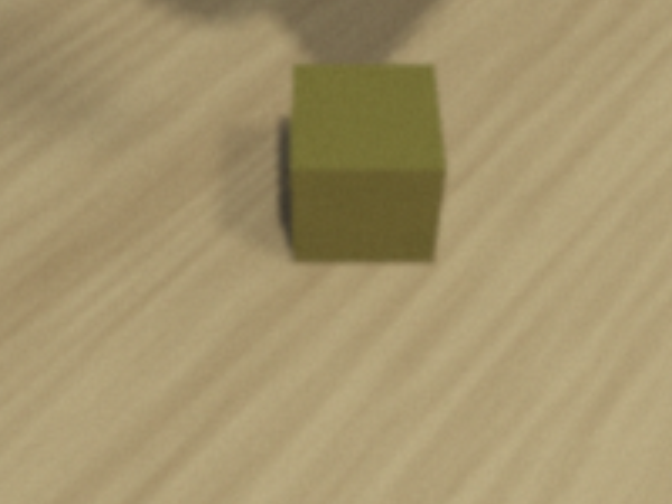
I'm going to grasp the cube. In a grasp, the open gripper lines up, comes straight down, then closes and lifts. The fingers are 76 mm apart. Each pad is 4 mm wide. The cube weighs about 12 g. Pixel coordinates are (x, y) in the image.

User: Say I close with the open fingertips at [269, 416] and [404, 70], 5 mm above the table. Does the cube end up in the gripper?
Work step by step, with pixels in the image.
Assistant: Way in: clear.
The fingers overlap it by 18 mm from their tips.
Width at the pads: 24 mm
Once gripped, the pads press on it about 15° from head-on.
Weight: about 12 g
Center of mass: [363, 164], 1 mm horizontally from the middle of where it's gripped
The pads can hold that.
Answer: Yes.
